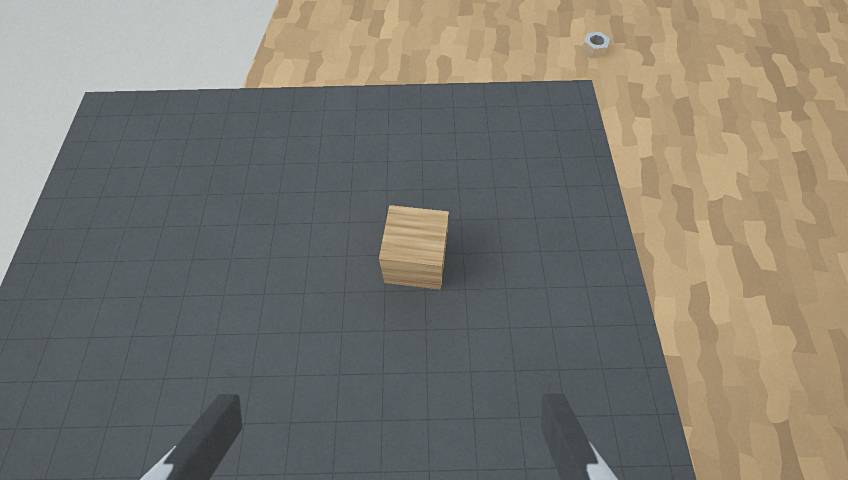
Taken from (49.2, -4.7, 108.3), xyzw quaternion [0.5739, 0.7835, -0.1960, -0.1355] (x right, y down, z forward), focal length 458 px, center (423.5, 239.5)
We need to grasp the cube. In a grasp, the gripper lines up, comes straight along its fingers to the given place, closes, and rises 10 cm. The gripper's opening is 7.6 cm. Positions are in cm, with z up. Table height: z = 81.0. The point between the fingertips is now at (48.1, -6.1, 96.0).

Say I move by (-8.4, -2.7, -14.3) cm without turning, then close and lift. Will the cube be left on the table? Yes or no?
Yes

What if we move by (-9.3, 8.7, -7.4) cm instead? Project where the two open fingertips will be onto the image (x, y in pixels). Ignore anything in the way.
(566, 287) and (733, 286)

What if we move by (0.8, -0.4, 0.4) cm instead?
(204, 437) and (520, 436)

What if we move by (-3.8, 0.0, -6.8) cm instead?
(343, 341) and (523, 341)

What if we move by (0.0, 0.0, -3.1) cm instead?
(277, 423) and (519, 423)

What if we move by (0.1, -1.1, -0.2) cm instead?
(205, 400) and (496, 400)

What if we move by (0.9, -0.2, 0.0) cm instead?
(215, 445) and (523, 445)

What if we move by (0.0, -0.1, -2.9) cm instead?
(272, 422) and (516, 421)

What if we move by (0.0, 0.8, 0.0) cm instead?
(268, 420) and (570, 420)
